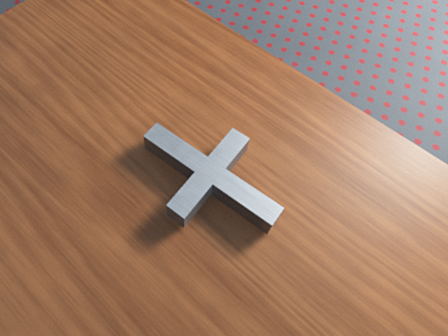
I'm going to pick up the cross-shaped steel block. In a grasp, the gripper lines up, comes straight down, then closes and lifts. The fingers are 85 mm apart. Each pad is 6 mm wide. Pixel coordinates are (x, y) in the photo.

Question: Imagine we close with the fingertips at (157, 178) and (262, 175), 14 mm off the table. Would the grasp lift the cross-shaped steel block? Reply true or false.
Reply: true
